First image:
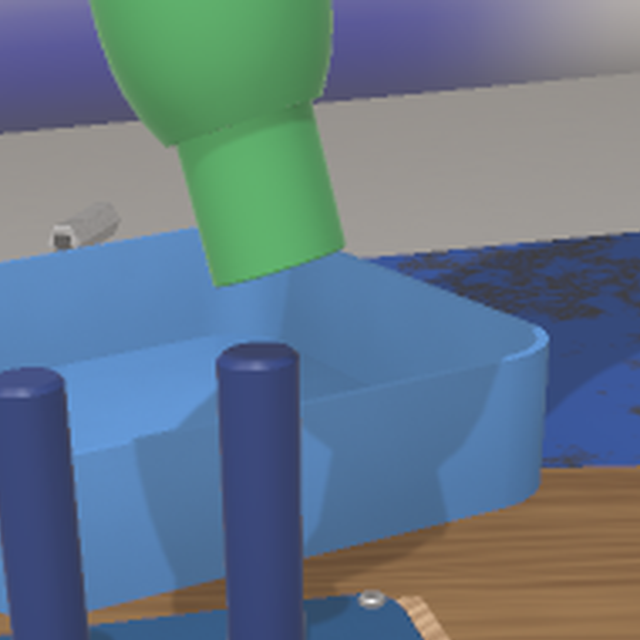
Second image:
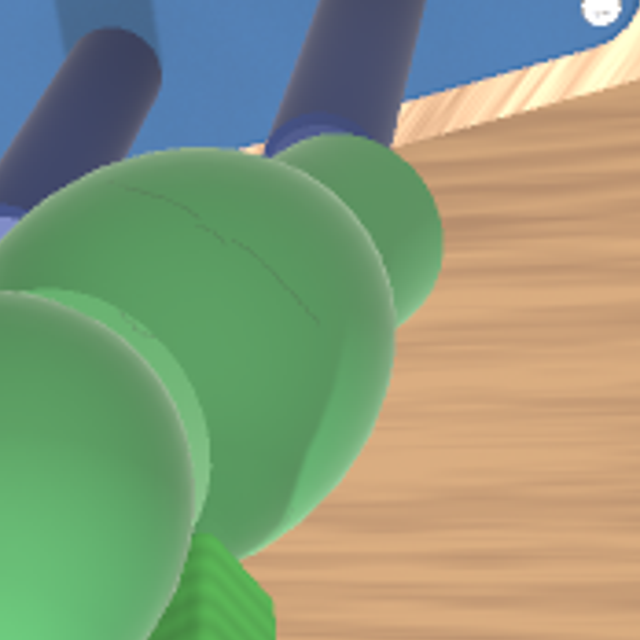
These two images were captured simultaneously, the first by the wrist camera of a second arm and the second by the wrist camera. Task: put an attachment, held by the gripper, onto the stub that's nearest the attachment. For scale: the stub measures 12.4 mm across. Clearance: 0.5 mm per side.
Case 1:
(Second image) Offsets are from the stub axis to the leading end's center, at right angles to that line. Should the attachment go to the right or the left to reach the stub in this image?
The left
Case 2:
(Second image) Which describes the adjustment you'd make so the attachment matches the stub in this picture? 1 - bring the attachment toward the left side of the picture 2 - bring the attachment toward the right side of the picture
1
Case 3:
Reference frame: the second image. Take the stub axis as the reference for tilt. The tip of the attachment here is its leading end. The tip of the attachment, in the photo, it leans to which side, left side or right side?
right
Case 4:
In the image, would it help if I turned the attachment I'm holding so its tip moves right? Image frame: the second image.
No
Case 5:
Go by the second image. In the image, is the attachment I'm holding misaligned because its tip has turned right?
Yes
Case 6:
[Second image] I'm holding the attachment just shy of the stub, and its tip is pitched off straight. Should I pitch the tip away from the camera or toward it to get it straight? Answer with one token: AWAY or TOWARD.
TOWARD
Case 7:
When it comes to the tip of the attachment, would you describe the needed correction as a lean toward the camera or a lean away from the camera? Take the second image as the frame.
Toward
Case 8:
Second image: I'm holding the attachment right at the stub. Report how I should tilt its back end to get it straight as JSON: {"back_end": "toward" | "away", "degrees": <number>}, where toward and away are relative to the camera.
{"back_end": "away", "degrees": 4}
